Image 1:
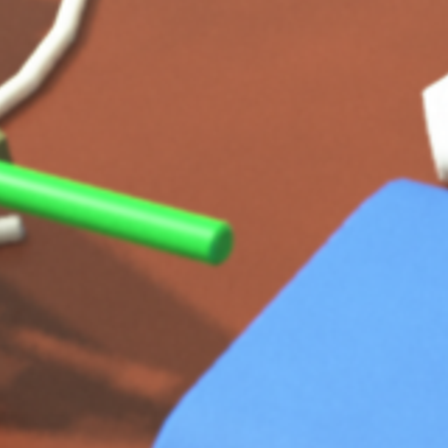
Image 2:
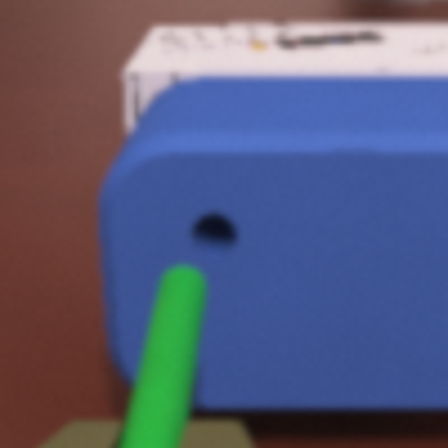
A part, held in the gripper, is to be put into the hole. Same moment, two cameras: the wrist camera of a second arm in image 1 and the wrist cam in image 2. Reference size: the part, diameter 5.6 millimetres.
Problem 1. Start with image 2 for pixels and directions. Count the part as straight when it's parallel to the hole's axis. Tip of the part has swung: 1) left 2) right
1
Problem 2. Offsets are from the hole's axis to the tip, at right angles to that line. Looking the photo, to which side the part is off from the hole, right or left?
Left
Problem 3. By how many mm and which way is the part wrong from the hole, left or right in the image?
1.7 mm left
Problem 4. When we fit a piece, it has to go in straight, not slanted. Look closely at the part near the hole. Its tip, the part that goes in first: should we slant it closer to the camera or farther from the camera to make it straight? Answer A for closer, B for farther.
A
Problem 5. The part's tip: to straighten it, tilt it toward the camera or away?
Toward, by 2°.
